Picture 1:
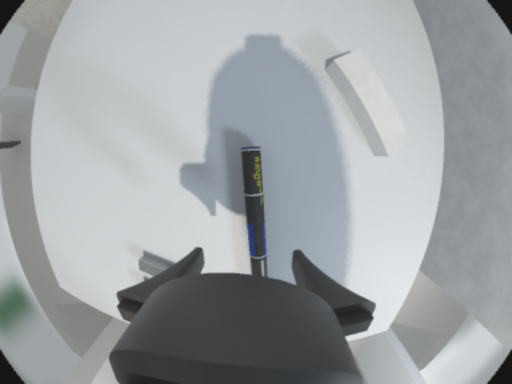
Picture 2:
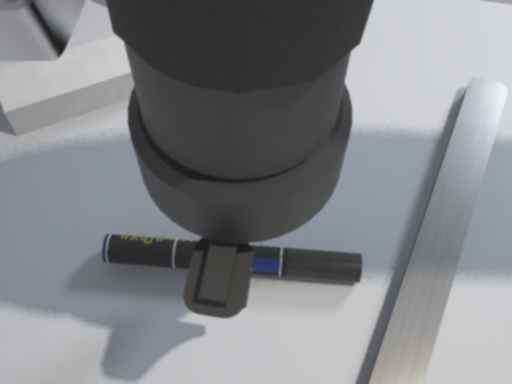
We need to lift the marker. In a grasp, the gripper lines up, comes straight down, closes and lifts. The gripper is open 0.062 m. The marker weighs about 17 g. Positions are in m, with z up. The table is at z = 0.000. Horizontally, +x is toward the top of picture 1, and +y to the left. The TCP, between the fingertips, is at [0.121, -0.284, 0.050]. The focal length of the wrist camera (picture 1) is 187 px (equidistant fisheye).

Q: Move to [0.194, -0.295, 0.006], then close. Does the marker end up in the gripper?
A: Yes

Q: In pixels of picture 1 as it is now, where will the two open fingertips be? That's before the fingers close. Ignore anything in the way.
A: [225, 151] and [299, 152]

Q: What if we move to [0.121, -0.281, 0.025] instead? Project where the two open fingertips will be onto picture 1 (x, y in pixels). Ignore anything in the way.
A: [208, 241] and [282, 243]

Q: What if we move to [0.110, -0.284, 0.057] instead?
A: [203, 274] and [292, 277]

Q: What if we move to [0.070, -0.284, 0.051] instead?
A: [211, 306] and [286, 309]

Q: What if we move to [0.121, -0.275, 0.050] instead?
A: [192, 255] and [279, 259]
